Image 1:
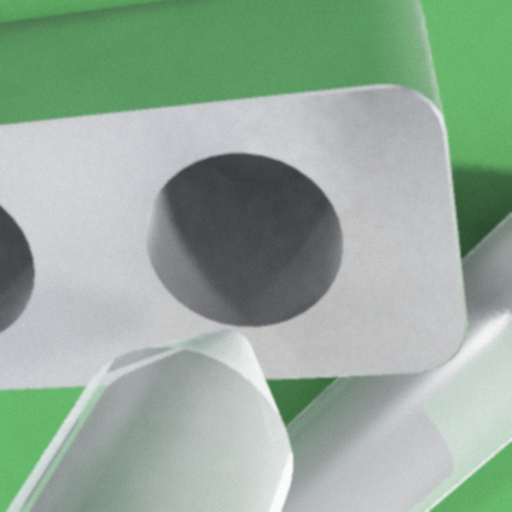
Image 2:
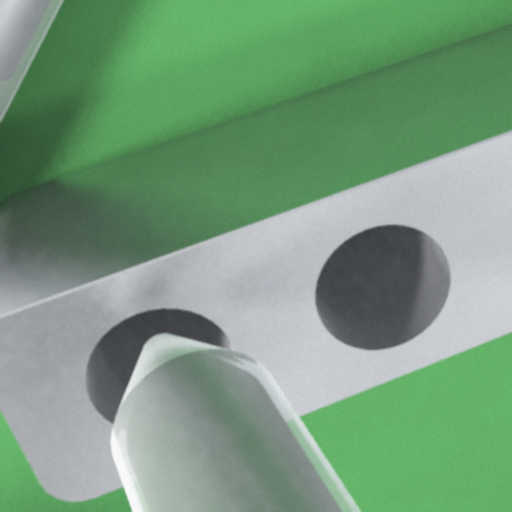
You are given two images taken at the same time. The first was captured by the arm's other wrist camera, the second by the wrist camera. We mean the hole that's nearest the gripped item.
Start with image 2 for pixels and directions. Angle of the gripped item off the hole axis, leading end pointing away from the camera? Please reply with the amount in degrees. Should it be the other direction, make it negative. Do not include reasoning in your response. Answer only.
-1
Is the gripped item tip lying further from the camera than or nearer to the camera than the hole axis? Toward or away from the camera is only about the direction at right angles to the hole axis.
Nearer
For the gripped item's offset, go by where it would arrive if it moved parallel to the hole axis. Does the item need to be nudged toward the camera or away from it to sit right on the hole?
Away from it
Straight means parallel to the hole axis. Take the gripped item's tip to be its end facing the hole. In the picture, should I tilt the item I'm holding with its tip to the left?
No
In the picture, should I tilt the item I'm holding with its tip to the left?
No
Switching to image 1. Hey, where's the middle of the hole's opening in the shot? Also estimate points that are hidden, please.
[242, 242]
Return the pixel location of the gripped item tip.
[227, 350]
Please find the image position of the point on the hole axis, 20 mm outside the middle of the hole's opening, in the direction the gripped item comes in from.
[232, 312]
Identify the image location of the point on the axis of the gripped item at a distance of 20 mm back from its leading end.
[189, 428]
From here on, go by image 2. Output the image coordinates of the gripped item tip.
[161, 350]
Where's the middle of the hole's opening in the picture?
[162, 373]
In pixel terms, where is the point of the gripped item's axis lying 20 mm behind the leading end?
[193, 412]
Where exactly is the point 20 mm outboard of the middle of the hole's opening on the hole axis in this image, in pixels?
[172, 436]
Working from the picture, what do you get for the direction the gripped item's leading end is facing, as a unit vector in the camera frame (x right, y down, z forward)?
[-0.45, -0.35, 0.82]
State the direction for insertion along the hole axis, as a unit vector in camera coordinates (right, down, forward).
[-0.30, -0.37, 0.88]
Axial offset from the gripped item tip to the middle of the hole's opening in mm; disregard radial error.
10.6 mm
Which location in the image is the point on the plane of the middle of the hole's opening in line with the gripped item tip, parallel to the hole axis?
[157, 320]
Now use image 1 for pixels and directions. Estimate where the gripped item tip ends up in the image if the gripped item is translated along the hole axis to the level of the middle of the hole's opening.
[233, 311]
